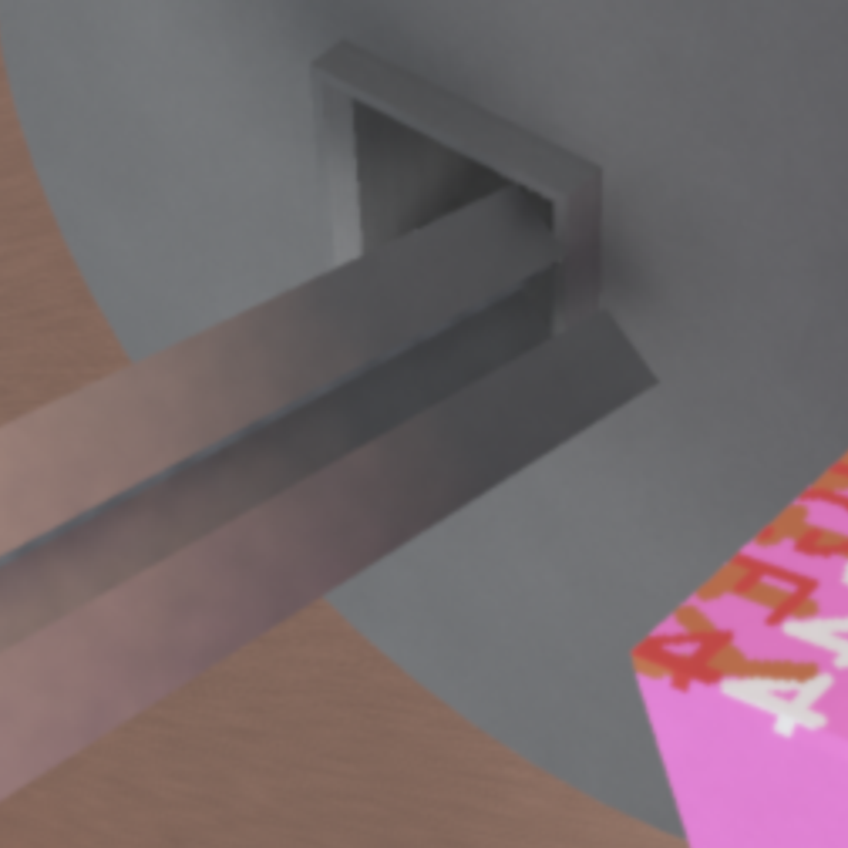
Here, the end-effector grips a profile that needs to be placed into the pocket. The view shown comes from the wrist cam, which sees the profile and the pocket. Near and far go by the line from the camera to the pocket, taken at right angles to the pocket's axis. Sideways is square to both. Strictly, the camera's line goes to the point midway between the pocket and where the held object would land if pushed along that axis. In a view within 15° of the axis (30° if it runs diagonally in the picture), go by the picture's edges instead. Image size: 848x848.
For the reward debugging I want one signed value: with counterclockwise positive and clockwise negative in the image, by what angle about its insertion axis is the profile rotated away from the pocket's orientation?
-35°
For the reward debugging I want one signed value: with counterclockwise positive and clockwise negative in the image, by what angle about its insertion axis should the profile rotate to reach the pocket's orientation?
35°
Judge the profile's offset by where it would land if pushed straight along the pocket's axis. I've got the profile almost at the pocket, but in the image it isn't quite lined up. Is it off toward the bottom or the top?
bottom
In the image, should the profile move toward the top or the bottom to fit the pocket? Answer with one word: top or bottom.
top
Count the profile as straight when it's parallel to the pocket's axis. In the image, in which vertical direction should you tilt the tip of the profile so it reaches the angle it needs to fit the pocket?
Up
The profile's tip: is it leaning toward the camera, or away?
away
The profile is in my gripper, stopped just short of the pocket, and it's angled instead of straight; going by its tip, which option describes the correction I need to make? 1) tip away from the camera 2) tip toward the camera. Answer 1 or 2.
2
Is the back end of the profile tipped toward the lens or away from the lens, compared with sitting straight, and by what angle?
Toward the lens, 24°
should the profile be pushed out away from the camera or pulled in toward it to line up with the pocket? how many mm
pushed out away from the camera, 6 mm
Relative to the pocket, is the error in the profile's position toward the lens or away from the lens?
Toward the lens
